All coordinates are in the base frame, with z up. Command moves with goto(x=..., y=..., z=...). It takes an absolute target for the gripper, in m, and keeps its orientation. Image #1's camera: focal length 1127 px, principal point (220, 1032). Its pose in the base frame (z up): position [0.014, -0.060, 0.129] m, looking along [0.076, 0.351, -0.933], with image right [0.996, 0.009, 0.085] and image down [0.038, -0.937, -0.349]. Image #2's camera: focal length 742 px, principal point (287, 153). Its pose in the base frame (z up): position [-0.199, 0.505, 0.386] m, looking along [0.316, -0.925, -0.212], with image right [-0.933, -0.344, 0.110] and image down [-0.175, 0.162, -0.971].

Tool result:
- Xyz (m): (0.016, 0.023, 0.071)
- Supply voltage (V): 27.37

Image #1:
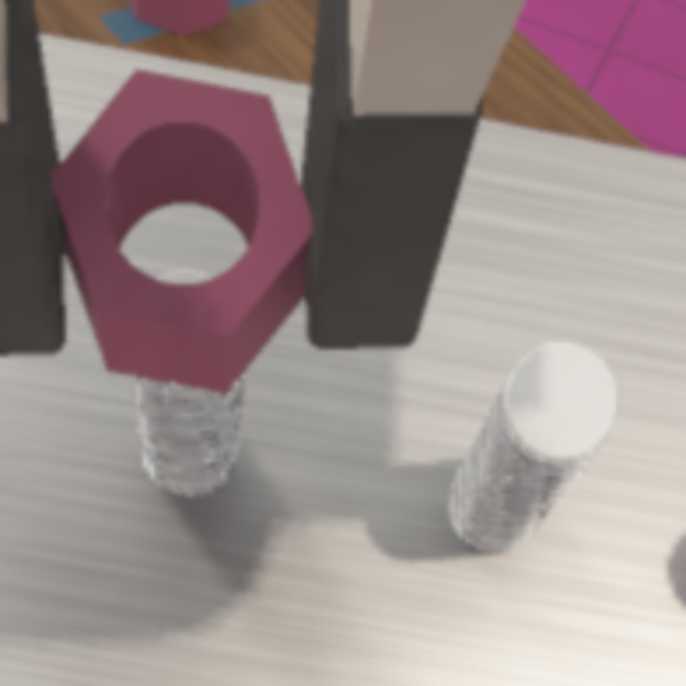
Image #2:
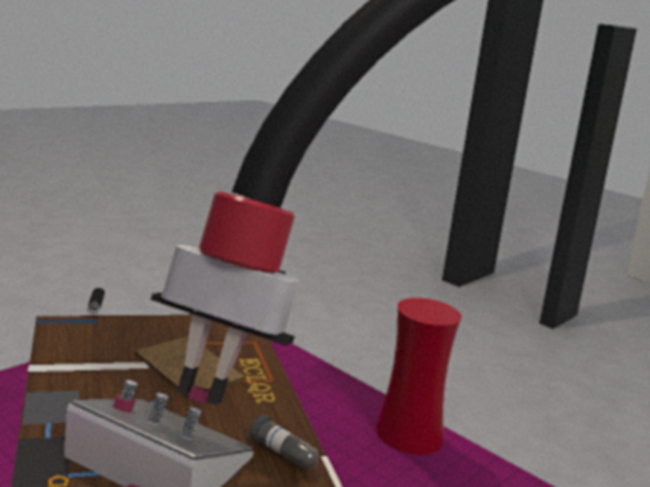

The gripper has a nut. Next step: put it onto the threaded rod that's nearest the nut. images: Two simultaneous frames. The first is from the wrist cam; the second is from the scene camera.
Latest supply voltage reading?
27.37 V
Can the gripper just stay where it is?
goto(x=0.016, y=0.023, z=0.071)
